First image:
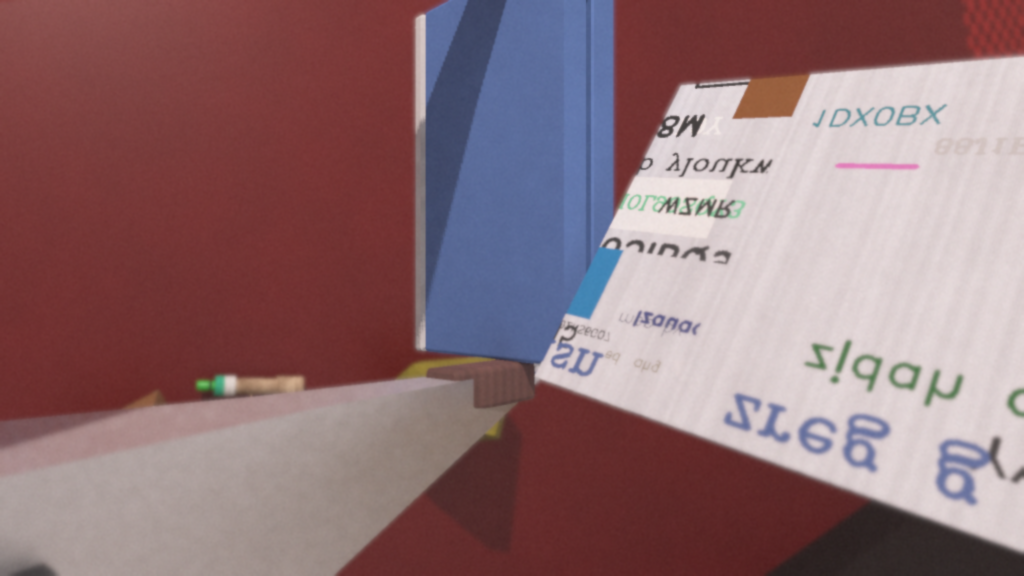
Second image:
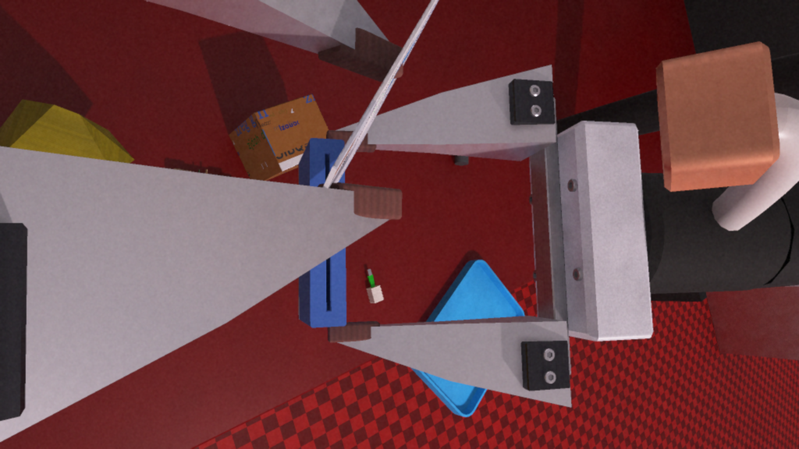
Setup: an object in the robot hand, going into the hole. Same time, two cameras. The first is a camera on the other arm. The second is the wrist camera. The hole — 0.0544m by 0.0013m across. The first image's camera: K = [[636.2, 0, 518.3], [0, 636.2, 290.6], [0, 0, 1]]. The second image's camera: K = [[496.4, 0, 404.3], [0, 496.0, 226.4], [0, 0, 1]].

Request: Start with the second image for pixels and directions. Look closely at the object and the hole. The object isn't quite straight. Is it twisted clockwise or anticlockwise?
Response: clockwise
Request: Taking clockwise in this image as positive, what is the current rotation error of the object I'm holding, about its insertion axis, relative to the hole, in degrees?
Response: +30°
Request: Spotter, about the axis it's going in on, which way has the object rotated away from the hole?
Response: Clockwise
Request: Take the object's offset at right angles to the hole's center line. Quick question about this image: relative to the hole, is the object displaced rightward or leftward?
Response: It's displaced leftward.
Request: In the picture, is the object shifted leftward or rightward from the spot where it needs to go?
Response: It's shifted leftward.
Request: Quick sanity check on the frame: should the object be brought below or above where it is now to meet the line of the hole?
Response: Below
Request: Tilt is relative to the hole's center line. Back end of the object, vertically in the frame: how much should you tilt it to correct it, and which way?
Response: 9°, down
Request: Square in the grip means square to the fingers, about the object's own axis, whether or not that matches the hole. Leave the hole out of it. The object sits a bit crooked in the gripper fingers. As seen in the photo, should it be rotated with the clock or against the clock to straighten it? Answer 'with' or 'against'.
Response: against
